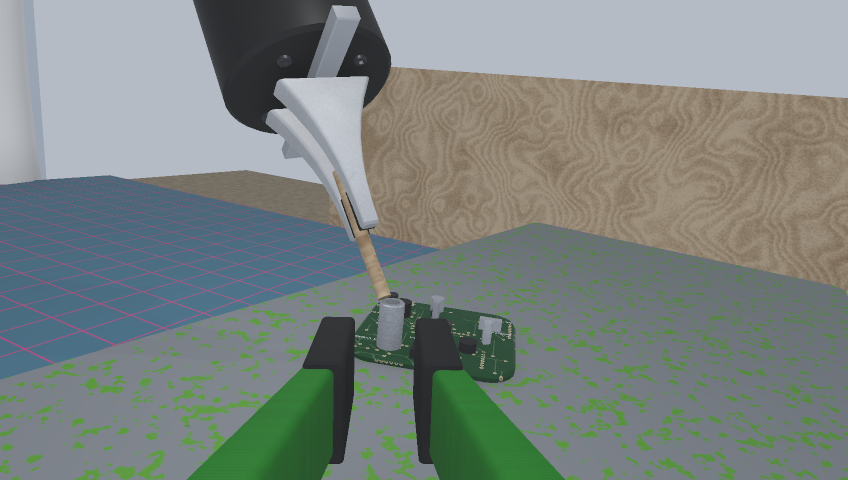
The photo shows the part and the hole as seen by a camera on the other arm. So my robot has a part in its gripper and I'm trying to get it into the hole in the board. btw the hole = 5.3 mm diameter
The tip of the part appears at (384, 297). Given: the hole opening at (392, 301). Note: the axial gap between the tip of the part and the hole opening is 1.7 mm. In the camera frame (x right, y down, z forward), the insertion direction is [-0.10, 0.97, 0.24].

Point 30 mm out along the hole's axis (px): (400, 219)

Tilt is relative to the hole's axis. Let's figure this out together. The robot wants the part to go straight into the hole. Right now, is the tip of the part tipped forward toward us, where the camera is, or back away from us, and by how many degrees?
Forward toward us, 32 degrees.

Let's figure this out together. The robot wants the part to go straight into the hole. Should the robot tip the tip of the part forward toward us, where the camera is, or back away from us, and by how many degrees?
Back away from us, 32 degrees.

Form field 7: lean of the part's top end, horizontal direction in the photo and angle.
Left, 25°

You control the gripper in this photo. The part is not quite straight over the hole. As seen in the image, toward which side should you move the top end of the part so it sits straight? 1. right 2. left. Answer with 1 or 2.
1
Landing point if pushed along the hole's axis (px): (384, 302)
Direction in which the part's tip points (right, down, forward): [0.35, 0.90, -0.26]
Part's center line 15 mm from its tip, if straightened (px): (388, 256)
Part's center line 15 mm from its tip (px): (370, 258)
